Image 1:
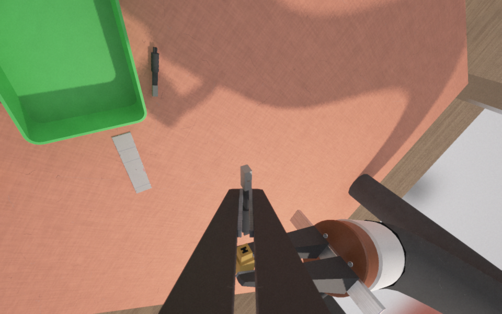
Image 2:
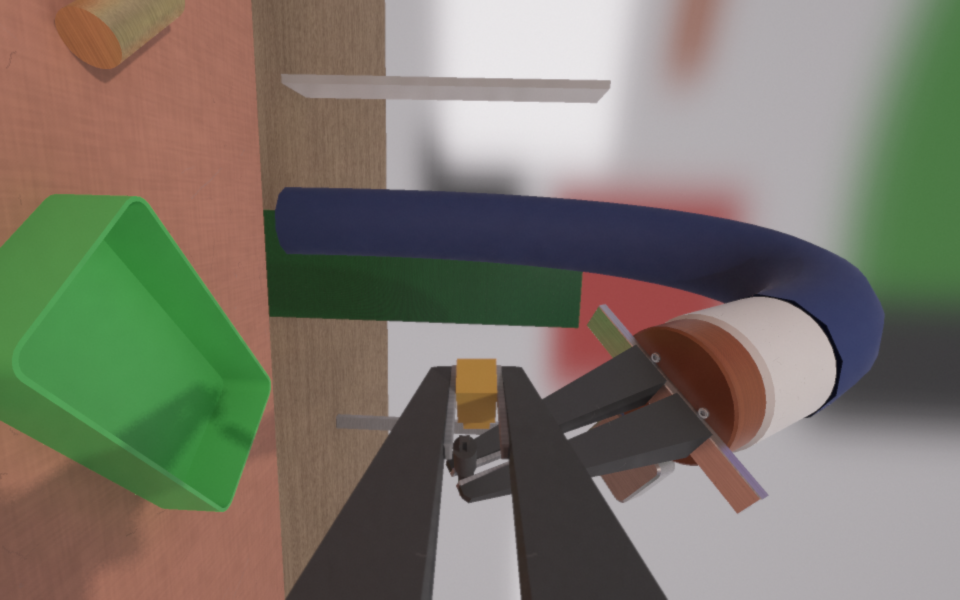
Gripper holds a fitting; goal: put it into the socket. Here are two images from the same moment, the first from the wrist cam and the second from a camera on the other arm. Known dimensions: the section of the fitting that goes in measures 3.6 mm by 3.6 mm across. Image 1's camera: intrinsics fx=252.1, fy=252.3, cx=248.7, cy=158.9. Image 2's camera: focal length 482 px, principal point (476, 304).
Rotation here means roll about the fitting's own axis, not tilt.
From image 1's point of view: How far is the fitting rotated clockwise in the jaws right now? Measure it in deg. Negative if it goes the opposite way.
-25

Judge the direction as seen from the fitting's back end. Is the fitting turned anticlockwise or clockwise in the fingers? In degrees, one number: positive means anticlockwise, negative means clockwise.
25

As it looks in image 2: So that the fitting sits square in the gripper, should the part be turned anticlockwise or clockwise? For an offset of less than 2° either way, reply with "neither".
anticlockwise

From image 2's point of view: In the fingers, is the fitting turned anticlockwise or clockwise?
clockwise
